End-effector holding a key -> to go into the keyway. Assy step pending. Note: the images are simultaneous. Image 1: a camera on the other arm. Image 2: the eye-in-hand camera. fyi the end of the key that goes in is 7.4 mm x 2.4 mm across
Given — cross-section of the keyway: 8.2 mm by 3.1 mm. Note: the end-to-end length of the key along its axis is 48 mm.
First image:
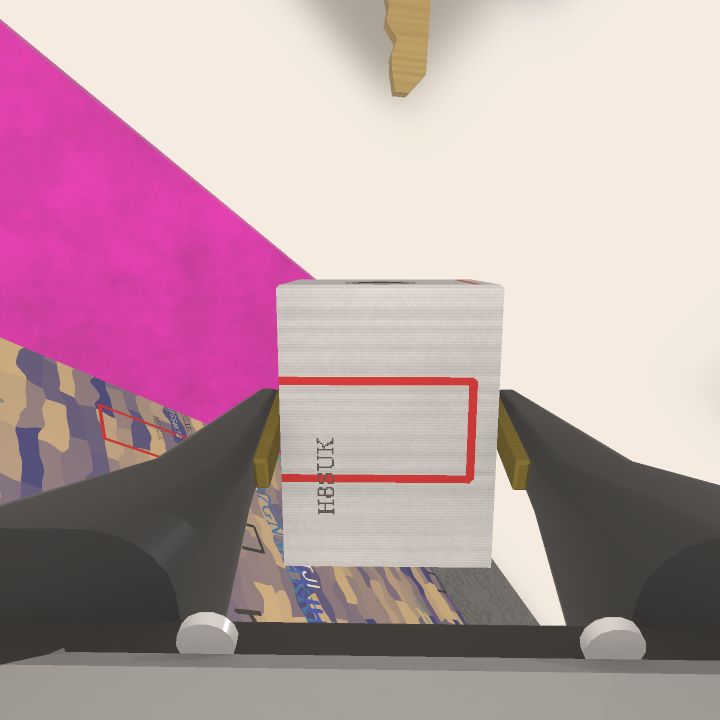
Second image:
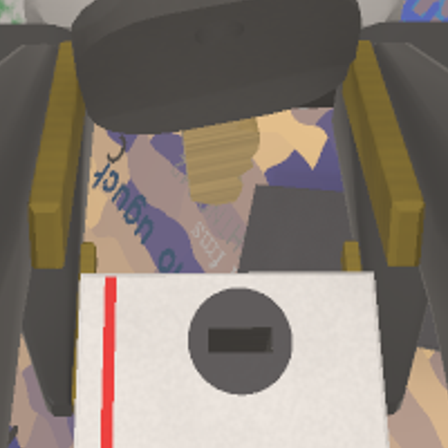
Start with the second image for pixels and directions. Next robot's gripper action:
Tilt the key's rear end 2.6 degrees right, pivoting on its leading end. Roll it 9.9 degrees clockwise, as seen from its rear end. Move the key 3 mm right and 9 mm toward the bottom of the picture. Then slide it straight in.
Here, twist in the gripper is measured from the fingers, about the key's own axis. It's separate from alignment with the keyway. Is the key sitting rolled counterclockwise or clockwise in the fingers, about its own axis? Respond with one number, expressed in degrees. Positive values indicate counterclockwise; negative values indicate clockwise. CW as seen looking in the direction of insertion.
10.0
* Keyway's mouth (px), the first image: [380, 282]
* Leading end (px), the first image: [400, 94]
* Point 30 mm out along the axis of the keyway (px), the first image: [381, 109]
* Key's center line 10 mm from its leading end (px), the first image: [404, 26]
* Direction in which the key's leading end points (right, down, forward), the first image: [-0.04, 0.99, 0.17]
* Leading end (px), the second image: [223, 193]
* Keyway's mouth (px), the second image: [240, 340]
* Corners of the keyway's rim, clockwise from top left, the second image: [207, 327], [271, 327], [272, 352], [208, 353]
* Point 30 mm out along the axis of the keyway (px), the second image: [252, 272]
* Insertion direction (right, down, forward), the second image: [0.00, 0.52, 0.86]
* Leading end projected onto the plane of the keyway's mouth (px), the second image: [216, 272]
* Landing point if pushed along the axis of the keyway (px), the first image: [398, 284]
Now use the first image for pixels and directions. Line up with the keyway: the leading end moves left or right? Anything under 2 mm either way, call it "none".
Left
